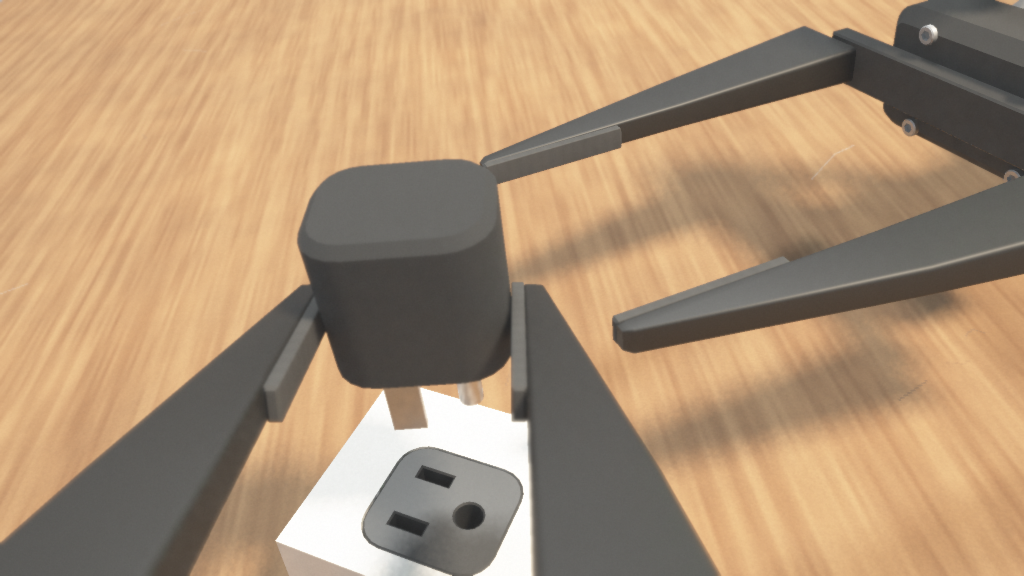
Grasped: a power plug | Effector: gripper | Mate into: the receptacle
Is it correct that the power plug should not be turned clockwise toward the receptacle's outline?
No

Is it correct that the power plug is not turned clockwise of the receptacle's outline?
Yes

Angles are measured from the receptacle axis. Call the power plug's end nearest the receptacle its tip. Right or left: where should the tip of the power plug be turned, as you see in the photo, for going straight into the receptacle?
left

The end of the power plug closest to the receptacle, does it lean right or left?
It leans right.

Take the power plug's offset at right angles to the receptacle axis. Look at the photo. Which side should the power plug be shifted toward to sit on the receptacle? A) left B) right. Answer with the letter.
A

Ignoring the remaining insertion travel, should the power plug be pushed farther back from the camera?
No.

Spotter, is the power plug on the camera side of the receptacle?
No
